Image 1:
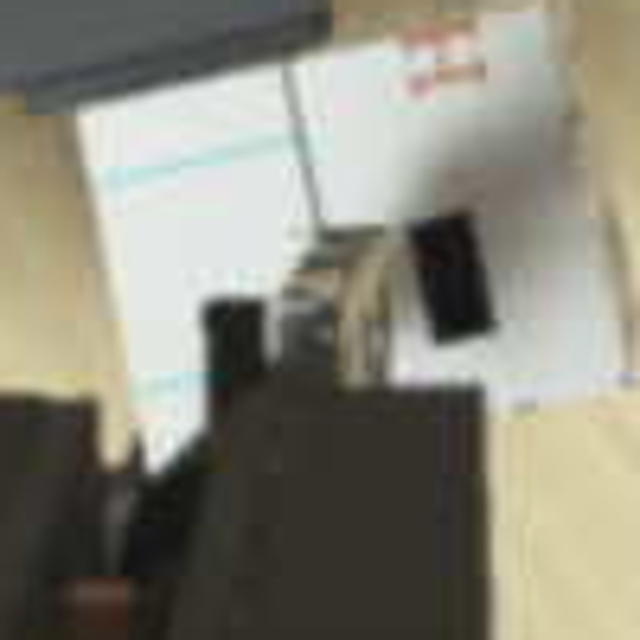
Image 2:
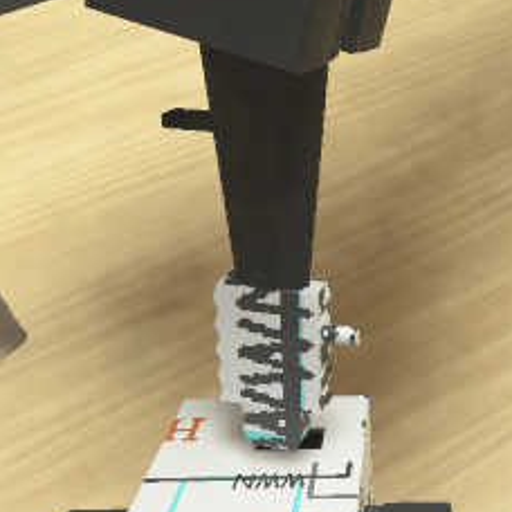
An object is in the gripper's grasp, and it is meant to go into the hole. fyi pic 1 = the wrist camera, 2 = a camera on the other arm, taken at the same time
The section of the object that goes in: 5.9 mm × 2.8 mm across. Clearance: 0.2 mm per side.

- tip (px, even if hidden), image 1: (372, 297)
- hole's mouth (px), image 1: (451, 278)
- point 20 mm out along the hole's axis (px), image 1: (404, 375)
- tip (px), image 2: (278, 441)
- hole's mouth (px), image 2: (290, 438)
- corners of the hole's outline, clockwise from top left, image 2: (263, 430), (322, 429), (318, 446), (257, 448)
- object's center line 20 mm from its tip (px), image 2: (271, 256)
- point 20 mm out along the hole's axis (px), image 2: (276, 261)
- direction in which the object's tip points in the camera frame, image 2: [-0.03, 0.94, 0.35]
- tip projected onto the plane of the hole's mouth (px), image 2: (280, 462)
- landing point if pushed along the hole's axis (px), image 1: (378, 287)

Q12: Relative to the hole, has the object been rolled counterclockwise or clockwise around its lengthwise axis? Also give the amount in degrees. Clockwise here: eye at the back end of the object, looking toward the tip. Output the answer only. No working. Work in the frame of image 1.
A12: 12.1° clockwise

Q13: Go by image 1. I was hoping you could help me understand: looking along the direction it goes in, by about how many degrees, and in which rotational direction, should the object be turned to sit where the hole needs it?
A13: 12.1° counterclockwise

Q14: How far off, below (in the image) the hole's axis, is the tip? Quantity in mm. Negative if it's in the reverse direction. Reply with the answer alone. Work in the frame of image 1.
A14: 0.5

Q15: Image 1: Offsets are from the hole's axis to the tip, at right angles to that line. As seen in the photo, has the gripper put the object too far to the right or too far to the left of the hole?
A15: It has put it too far to the left.

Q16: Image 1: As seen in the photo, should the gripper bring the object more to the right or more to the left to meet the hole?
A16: It should bring it more to the right.

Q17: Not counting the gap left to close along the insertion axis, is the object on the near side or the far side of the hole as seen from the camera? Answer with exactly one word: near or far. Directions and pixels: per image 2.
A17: near

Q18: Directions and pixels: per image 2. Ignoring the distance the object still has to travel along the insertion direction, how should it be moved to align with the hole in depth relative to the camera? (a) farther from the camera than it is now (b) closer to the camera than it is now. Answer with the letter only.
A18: a
